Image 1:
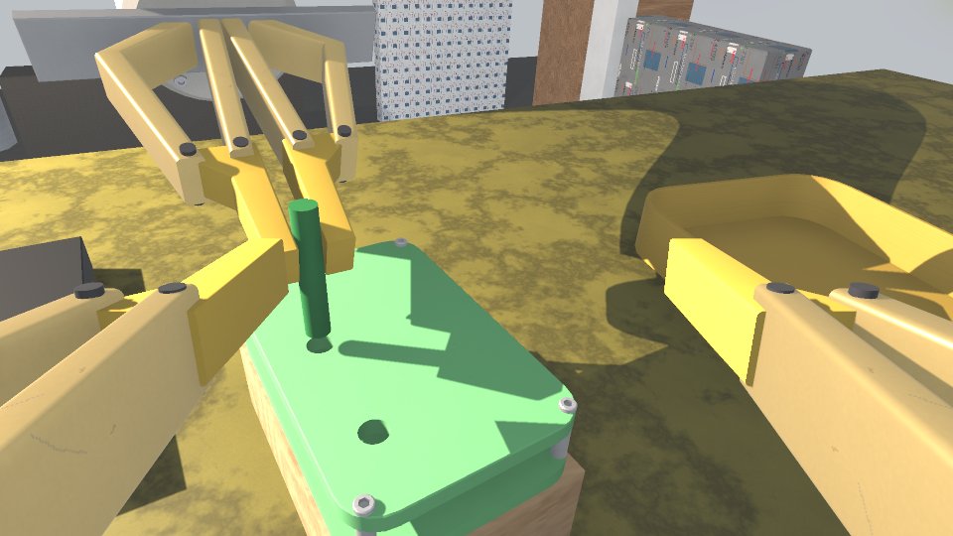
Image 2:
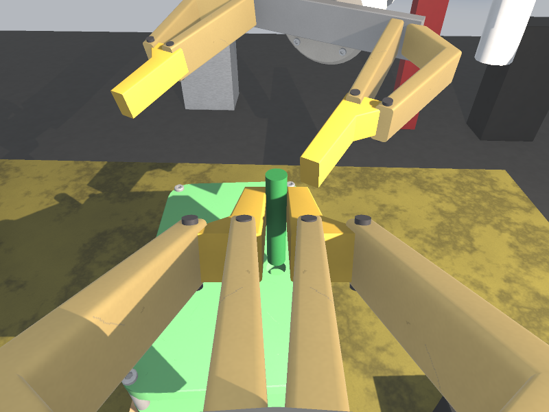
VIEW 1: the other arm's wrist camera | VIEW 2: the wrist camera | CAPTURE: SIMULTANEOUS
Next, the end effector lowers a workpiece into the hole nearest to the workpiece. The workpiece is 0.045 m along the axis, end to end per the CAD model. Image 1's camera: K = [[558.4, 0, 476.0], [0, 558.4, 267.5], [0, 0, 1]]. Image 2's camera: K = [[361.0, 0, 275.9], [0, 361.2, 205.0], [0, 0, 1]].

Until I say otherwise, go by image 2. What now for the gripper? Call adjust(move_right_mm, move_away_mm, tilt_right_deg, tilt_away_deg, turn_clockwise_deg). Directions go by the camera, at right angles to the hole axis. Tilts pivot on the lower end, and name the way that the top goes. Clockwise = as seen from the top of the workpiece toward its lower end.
adjust(-0.1, 0.0, 0, 0, 0)
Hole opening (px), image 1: (320, 344)
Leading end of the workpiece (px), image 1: (318, 330)
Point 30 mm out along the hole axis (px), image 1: (310, 267)
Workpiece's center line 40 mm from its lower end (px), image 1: (305, 220)
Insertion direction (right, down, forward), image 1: [-0.05, 0.84, 0.53]
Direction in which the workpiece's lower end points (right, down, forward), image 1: [-0.06, 0.85, 0.53]
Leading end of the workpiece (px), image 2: (276, 258)
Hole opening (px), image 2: (276, 267)
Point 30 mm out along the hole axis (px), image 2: (276, 217)
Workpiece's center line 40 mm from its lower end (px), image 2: (276, 185)
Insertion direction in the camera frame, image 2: [0.00, 0.78, 0.63]
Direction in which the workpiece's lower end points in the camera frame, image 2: [0.00, 0.78, 0.63]
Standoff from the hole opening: 5.8 mm
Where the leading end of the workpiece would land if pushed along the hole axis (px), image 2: (276, 267)
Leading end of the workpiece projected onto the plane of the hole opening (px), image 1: (319, 344)

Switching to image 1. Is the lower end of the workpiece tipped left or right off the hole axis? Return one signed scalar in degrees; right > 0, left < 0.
0

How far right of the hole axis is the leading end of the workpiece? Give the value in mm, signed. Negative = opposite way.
-0.1
